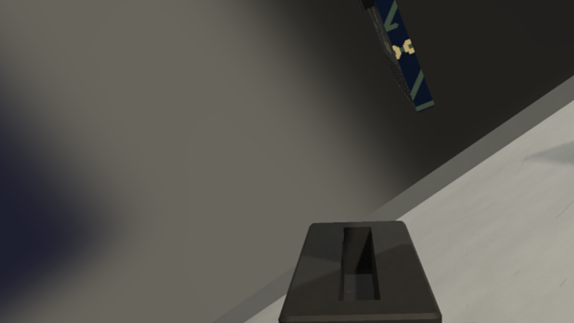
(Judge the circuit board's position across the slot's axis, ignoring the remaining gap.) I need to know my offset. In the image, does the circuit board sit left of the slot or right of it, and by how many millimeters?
Right of it, 6 mm
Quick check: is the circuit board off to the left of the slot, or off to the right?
It's off to the right.
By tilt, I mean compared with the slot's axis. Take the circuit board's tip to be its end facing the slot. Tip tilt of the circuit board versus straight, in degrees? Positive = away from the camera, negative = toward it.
+6.2°
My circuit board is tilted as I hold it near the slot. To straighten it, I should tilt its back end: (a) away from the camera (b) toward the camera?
a
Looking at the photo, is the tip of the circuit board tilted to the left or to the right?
To the right.
